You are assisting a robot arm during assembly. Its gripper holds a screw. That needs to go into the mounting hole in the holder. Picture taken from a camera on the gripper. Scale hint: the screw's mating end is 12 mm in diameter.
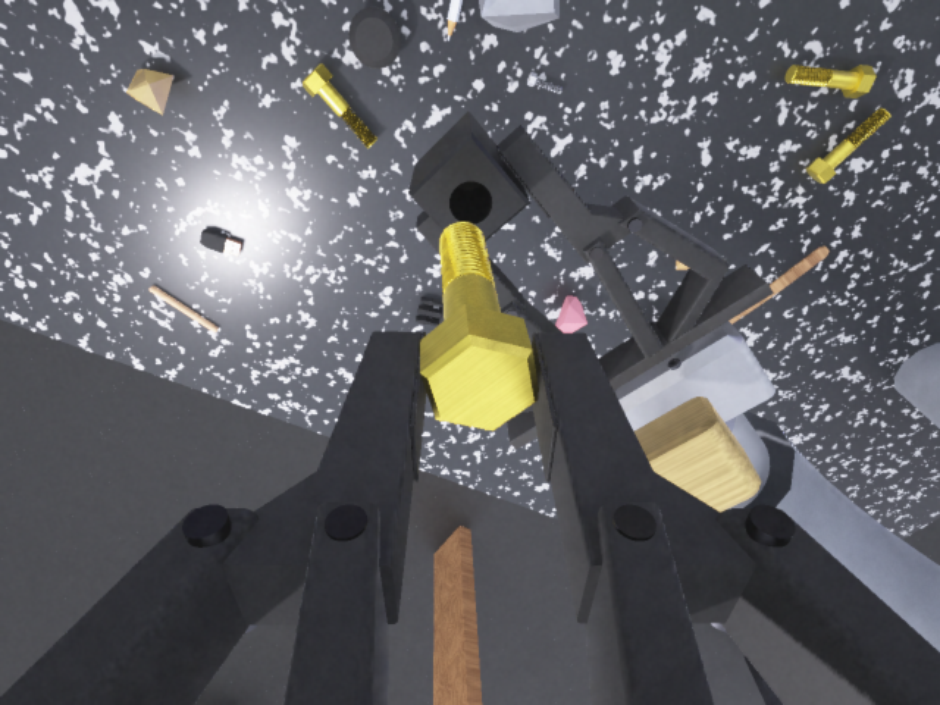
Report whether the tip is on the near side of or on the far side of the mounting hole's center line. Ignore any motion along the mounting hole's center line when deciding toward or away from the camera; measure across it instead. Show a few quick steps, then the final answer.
Tip at (462, 242), mounting hole at (470, 203)
Gap along the axis ≈ 22.1 mm
Pushed straight in, it lands at (461, 214)
Its miss has a component of 10.1 px to the far side
Scale that way ≈ 3.37 px/mm
Offset = 10.1 / 3.37 = 3.0 mm
=> Far side
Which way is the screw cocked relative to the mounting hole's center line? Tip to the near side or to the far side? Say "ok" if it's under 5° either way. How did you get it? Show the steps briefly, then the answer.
If it were straight, the screw would be seen about 22° from end-on
It's seen about 24° from end-on
Its back end leans 24 - 22 = 2° to the far side, so its tip points to the near side
=> ok
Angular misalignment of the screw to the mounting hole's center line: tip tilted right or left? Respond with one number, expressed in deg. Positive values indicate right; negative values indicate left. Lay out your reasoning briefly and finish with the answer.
Tip at (462, 242)
50 mm back along its center line: (477, 353)
If it were straight, that would be at (466, 346)
The difference has a component of 10.8 px right
At about 5.48 px/mm, that's 10.8 / 5.48 = 2.0 mm
Its back end leans asin(2.0 / 50) = 2° that way, so its tip points left
=> -2
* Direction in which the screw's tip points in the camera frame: [-0.07, -0.60, 0.80]
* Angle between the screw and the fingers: 4°
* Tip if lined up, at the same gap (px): (473, 230)
